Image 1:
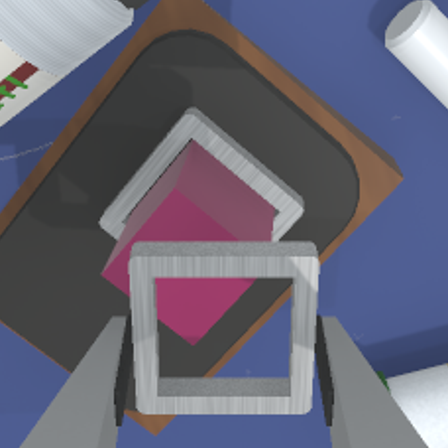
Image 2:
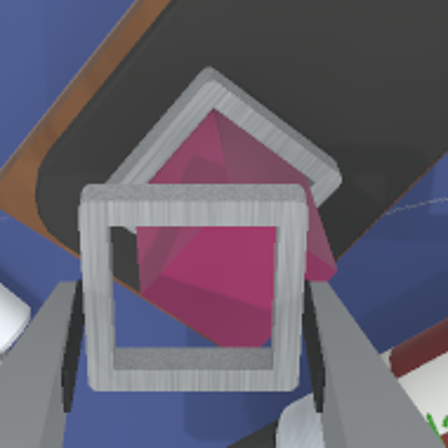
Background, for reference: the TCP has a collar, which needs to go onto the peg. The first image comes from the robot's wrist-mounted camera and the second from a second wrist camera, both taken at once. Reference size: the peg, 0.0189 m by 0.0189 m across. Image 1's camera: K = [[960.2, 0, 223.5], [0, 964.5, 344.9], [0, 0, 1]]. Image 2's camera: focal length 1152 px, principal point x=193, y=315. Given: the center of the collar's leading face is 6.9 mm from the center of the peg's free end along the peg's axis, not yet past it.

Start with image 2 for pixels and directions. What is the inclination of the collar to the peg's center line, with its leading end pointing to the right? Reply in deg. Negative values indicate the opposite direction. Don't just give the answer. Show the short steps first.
Leading end at x=193, y=279
10 mm back along its center line: x=193, y=320
If it were straight, that would be at x=199, y=325
The difference has a component of 5.5 px to the left
At about 8.37 px/mm, that's 5.5 / 8.37 = 0.7 mm
Its tail end leans asin(0.7 / 10) = 4° that way, so its leading end points to the right
Final answer: 4
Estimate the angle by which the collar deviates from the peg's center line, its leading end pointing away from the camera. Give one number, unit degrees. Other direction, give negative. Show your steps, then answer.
If it were straight, the collar would be seen about 33° from end-on
It's seen about 29° from end-on
Its tail end leans 33 - 29 = 4° nearer to the camera, so its leading end points further from the camera
Final answer: 4
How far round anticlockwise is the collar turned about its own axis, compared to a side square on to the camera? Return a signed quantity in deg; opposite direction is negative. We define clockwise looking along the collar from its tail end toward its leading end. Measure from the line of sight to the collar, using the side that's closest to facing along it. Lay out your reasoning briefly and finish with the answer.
Across its leading end, its midline runs from x=86, y=279 to x=299, y=279
Square to the camera, that would run from x=86, y=279 to x=299, y=279
So it's rolled about 0°
Final answer: 0
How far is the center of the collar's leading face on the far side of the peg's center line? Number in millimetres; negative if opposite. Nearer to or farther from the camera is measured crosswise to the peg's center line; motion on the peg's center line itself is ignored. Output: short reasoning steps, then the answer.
Image 2: leading end at x=193, y=279, peg at x=239, y=283
Image 1: leading end at x=224, y=321, peg at x=184, y=270
Let g be the gap along the axis, d the offset away from image 2's camera, and s the offset to the right in image 2
s ≈ -5.9 mm
In image 2 it looks -1.6 mm out along the axis: 0.56 g + 0.83 d + 0.03 s = -1.6
In image 1 it looks 5.7 mm out along the axis: 0.4 g - 0.83 d + 0.39 s = 5.7
Solving: g = 6.9 mm, d = -6.3 mm
Final answer: -6.3
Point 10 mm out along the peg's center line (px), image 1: x=176, y=296
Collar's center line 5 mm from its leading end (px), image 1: x=224, y=338
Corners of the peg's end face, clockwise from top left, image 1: x=174, y=187, x=269, y=265, x=193, y=346, x=101, y=274
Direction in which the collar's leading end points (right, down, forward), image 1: [0.00, -0.52, 0.86]
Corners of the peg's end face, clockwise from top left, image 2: x=232, y=196, x=337, y=271, x=246, y=361, x=140, y=295
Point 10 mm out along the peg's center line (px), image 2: x=248, y=326
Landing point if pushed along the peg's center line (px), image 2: x=189, y=251
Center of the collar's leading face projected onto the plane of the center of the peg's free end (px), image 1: x=227, y=302
